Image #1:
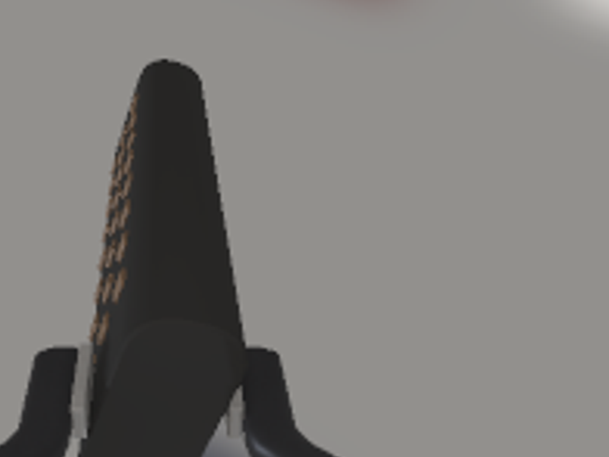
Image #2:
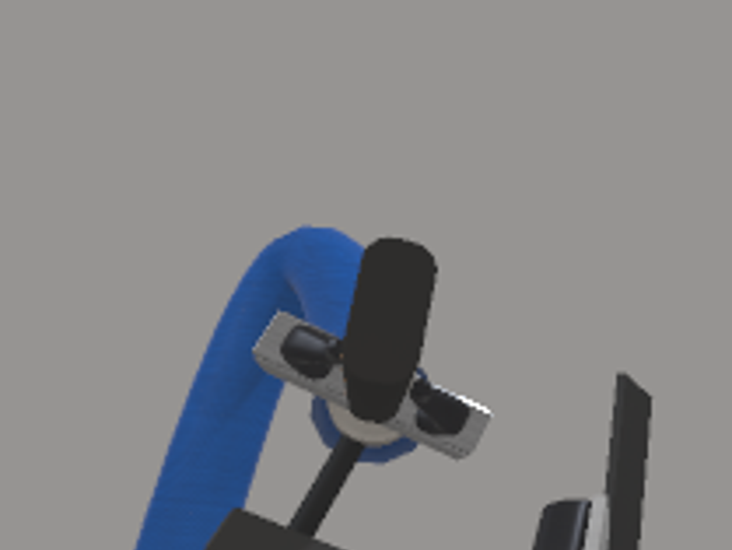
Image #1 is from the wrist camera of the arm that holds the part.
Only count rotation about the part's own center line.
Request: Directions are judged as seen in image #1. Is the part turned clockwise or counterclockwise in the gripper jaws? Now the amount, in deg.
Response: Clockwise, 18°

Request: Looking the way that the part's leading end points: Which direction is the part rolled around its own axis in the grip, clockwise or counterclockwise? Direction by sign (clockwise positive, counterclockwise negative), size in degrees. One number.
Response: 18

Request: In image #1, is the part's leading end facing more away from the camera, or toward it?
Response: Away

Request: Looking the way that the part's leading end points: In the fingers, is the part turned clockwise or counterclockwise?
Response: Clockwise
